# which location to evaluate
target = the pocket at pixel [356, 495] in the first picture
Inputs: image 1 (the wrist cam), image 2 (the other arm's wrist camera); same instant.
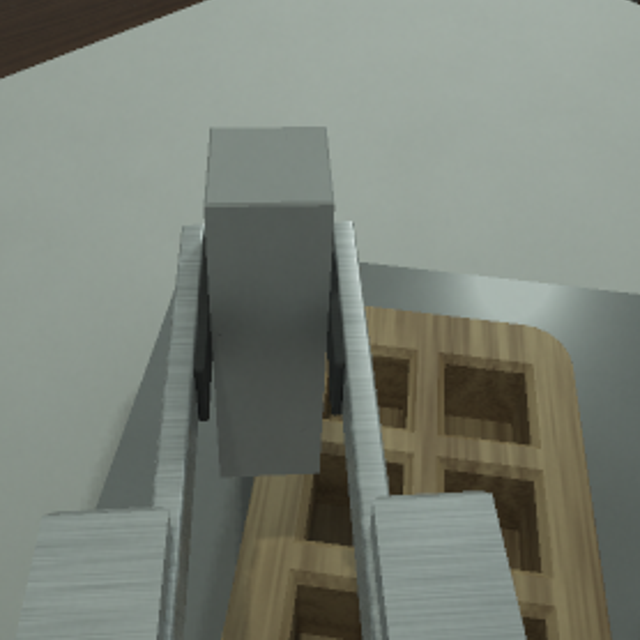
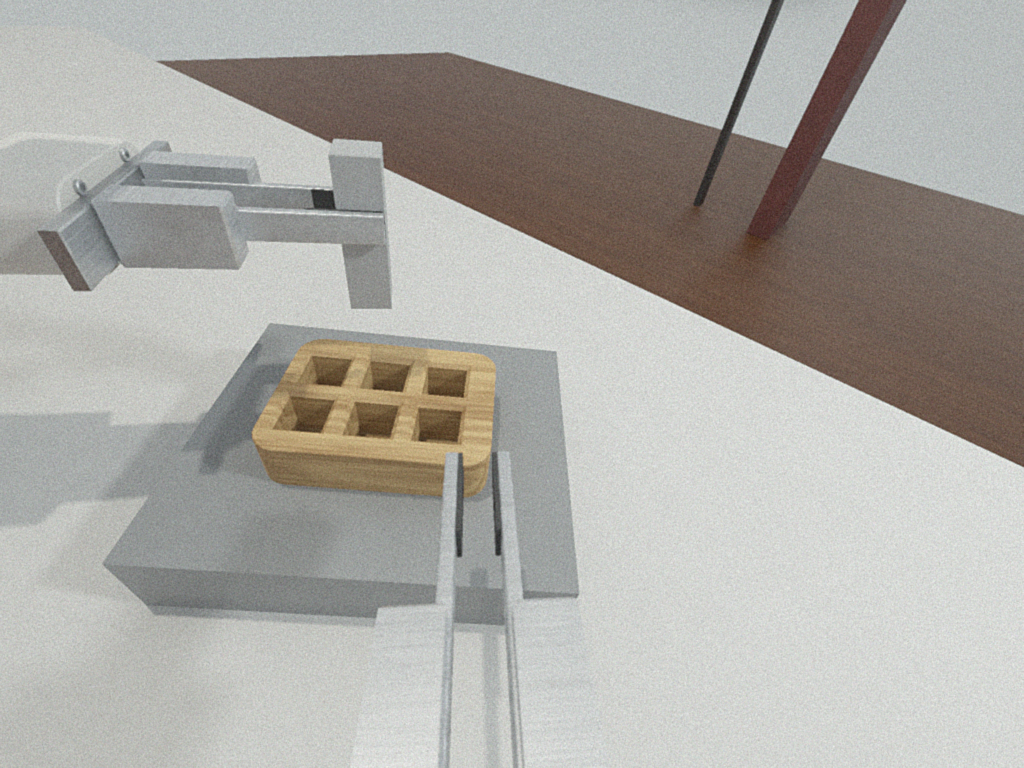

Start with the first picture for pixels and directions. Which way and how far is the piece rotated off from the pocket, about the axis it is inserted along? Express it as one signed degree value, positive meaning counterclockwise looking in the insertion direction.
+11°
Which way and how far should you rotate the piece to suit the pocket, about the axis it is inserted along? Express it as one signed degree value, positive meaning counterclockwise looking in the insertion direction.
-11°
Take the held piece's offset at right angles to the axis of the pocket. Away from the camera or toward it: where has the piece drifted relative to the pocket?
Toward it
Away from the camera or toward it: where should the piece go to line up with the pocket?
Away from it
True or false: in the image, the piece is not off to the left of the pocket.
False
